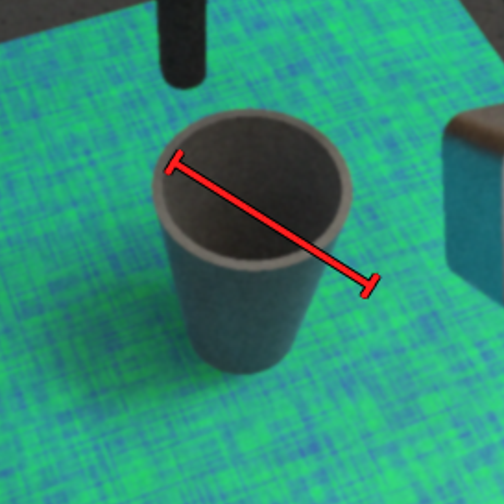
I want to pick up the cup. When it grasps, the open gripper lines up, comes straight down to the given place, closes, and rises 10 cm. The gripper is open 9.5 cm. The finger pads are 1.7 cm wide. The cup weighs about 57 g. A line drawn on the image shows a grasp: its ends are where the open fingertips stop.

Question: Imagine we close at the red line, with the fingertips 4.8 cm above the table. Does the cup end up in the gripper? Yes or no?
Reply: Yes
